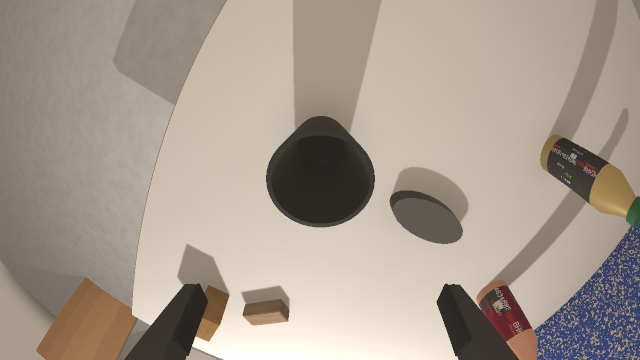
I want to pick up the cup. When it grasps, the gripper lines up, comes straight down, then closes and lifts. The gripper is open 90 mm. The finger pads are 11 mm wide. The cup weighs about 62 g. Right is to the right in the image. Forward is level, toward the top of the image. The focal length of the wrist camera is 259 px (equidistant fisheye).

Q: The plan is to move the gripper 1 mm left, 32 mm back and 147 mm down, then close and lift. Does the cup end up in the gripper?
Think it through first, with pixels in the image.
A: Open fingertips: (271, 187) and (371, 187)
Their height above the table: 43 mm
Way in: clear.
The fingers overlap it by 49 mm from their tips.
They meet a corner or a slope.
That's too steep for friction to hold.
Answer: No
